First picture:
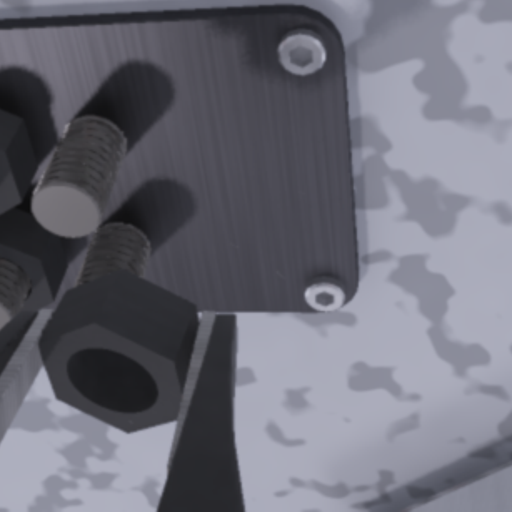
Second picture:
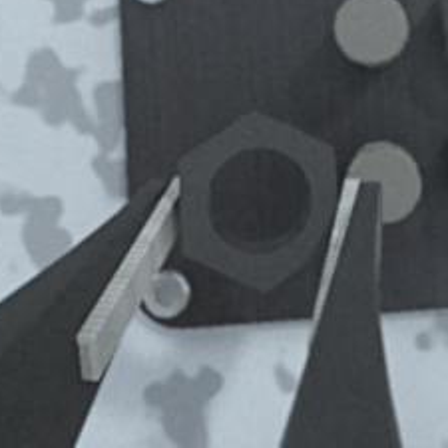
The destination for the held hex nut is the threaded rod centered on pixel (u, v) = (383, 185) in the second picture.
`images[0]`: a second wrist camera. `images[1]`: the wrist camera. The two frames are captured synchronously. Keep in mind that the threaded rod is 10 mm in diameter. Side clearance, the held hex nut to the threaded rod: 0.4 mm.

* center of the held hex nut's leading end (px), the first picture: (137, 323)
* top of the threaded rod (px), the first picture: (65, 212)
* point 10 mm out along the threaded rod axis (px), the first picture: (43, 263)
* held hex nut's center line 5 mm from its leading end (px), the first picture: (123, 356)
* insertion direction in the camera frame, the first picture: [0.13, -0.56, 0.82]
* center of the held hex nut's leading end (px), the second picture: (259, 192)
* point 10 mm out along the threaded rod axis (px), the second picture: (383, 194)
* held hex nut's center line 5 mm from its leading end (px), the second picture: (259, 197)
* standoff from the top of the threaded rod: 18.0 mm
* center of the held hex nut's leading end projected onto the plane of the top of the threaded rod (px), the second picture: (276, 178)
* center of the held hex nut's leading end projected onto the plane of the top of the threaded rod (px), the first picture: (166, 222)
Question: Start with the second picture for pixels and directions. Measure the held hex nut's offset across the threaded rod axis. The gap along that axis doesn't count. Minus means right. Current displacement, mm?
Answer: 13.9 mm
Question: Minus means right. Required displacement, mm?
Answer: -13.9 mm
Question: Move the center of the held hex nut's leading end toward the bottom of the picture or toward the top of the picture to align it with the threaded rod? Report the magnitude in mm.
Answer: down, 1.0 mm
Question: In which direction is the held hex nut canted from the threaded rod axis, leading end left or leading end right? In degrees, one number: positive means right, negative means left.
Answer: -7
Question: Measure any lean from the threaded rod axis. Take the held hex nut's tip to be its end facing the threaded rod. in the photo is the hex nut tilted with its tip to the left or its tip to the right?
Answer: left
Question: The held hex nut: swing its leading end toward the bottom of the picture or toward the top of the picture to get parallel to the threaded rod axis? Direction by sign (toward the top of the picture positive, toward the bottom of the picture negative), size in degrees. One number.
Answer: 1
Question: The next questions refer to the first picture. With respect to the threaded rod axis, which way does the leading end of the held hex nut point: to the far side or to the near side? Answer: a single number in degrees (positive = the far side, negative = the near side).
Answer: -4
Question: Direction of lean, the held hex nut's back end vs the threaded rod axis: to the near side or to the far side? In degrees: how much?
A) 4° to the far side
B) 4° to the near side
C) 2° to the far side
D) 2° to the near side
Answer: A
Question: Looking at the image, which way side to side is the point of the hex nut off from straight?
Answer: Right
